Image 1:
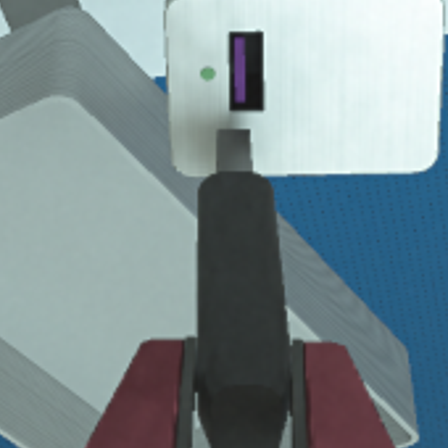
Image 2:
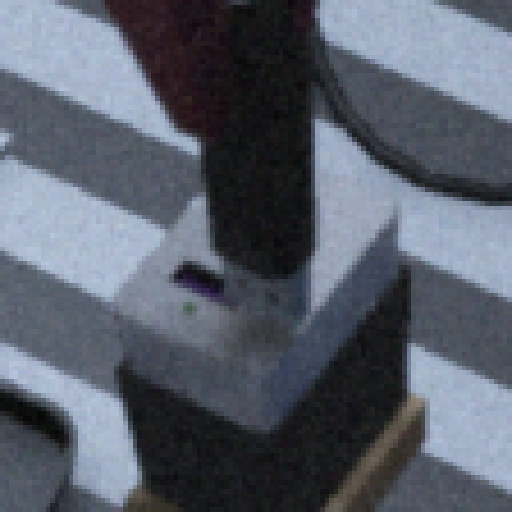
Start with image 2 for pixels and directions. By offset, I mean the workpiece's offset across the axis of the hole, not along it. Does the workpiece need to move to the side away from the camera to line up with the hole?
Yes
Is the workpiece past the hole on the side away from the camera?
No
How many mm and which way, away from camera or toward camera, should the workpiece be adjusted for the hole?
9 mm away from the camera.
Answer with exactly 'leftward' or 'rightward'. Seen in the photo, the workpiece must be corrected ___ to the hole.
leftward
